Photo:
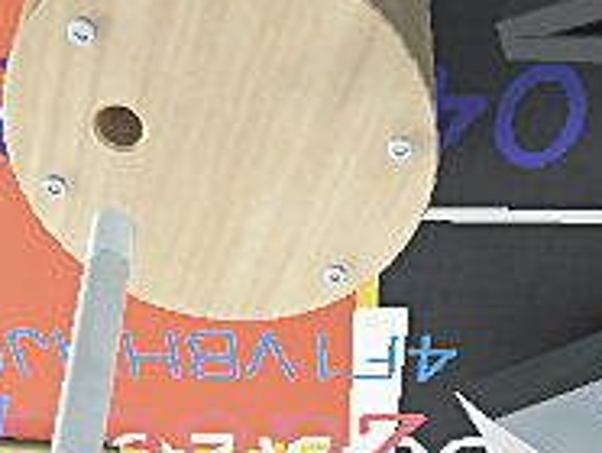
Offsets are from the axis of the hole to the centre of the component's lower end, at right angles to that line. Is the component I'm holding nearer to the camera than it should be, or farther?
It's farther than it should be.

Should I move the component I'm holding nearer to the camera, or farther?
I should move it nearer.

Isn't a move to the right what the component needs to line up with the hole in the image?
No

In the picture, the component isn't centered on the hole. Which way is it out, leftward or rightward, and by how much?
Rightward, 2.1 mm
